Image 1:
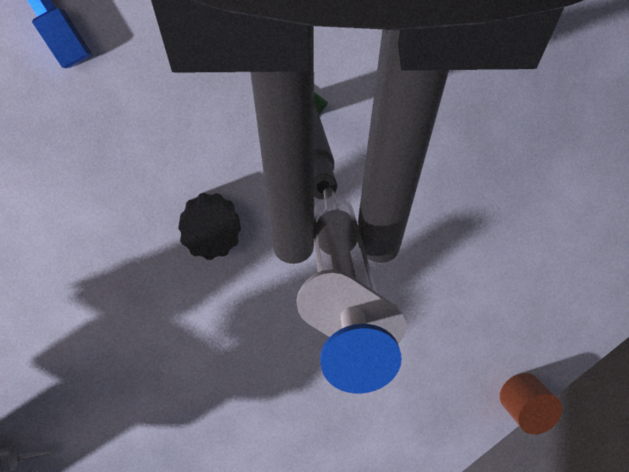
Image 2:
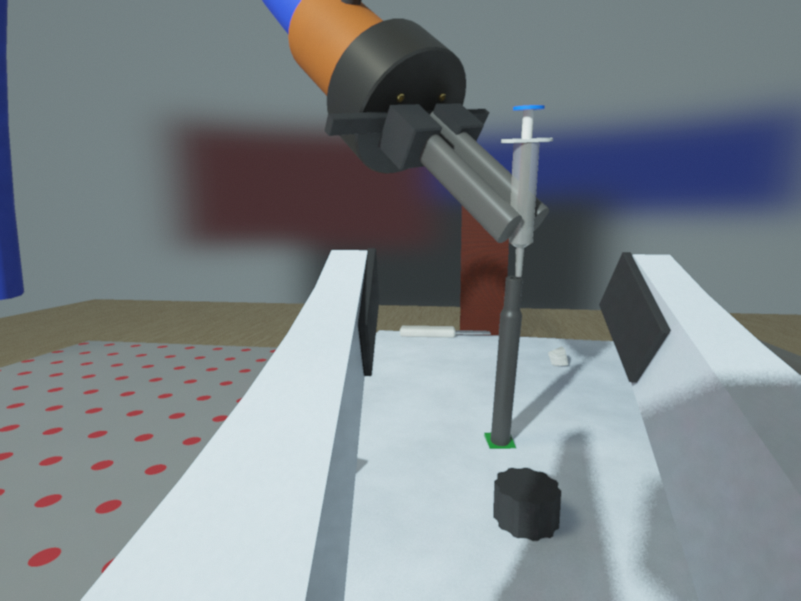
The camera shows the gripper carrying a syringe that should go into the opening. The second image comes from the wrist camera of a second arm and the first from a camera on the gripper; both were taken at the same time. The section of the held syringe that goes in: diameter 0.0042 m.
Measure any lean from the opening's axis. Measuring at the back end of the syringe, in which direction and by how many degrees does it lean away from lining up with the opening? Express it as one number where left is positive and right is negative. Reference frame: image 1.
+1.5°

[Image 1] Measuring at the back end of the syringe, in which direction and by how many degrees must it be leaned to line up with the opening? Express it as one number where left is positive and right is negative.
-1.5°

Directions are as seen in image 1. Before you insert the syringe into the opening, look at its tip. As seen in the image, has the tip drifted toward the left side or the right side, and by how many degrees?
The right side, 1.5 degrees

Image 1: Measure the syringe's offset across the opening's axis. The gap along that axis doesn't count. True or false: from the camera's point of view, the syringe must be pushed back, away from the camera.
False

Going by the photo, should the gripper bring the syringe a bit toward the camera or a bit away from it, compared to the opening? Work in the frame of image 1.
A bit toward the camera, 2 mm.

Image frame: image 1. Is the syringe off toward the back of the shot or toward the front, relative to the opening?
Toward the back

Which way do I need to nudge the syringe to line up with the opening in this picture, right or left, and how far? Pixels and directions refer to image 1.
Left, 1 mm
